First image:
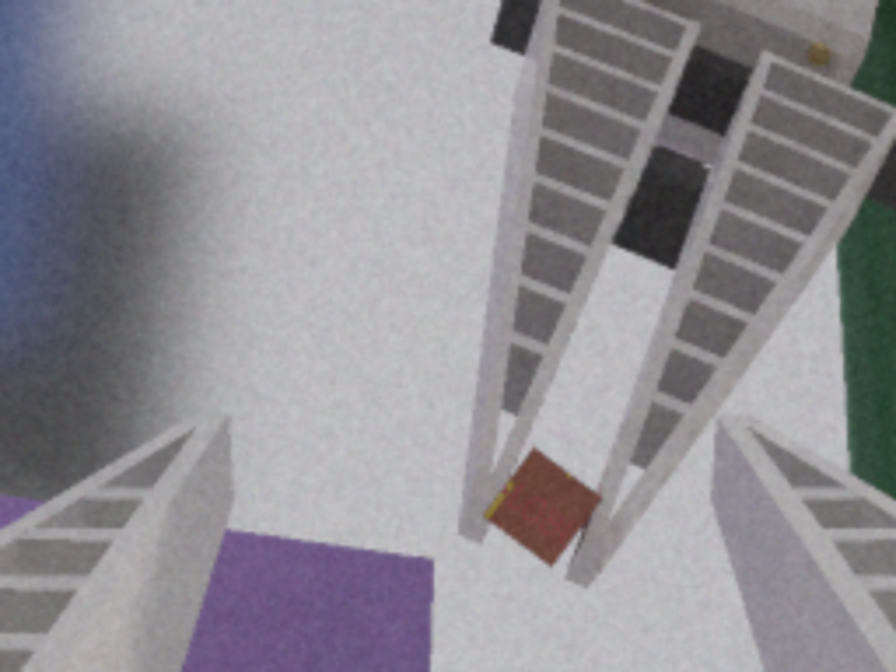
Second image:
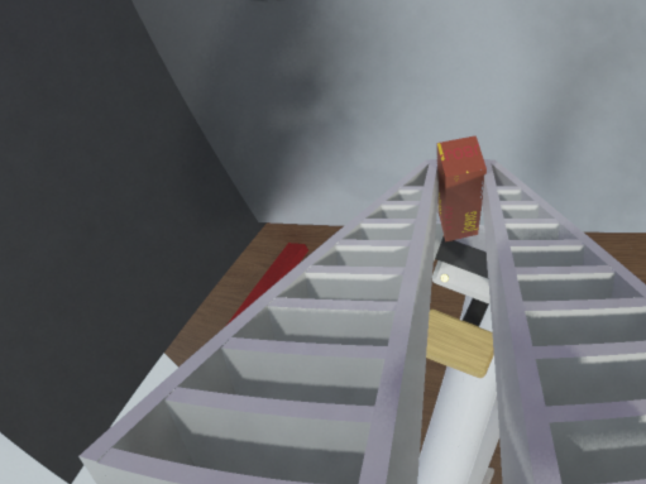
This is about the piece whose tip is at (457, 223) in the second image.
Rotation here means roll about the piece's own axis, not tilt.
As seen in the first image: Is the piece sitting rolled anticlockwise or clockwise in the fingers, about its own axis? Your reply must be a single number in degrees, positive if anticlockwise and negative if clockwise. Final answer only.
-14
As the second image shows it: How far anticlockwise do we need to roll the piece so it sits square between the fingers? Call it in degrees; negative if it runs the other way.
-14
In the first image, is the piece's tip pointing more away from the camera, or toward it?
toward
